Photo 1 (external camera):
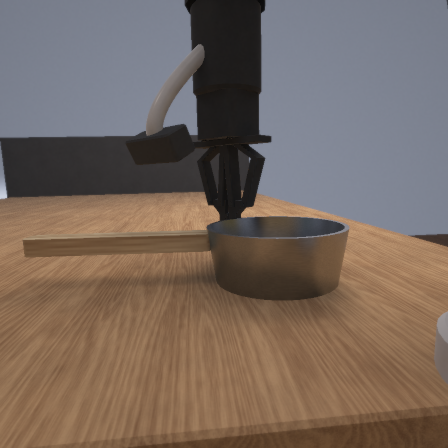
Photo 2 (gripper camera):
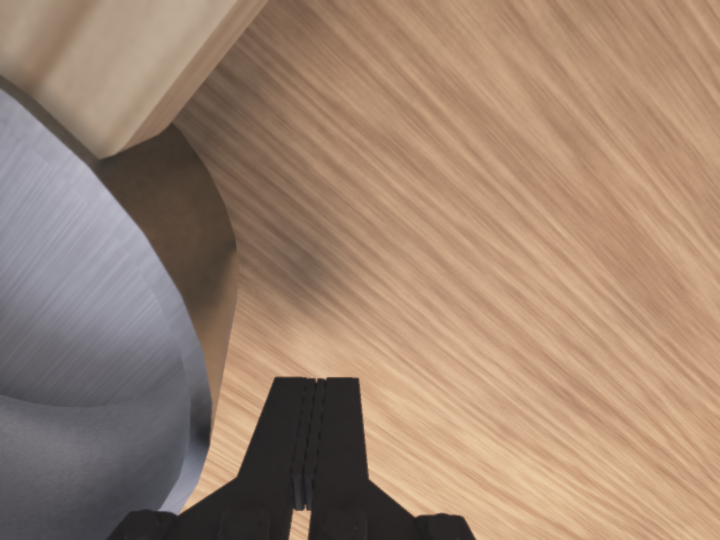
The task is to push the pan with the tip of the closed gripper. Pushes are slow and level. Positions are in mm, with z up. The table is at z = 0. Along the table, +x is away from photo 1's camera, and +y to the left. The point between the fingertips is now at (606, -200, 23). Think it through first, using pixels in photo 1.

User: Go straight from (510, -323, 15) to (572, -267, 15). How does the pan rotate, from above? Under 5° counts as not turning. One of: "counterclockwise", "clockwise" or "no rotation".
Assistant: Center of mass: (259, 258)
Path: (396, 268) to (302, 251)
Looking along the push, its line passes 54 mm right of the center of mass.
Pushing on the right turns it counterclockwise.
Answer: counterclockwise
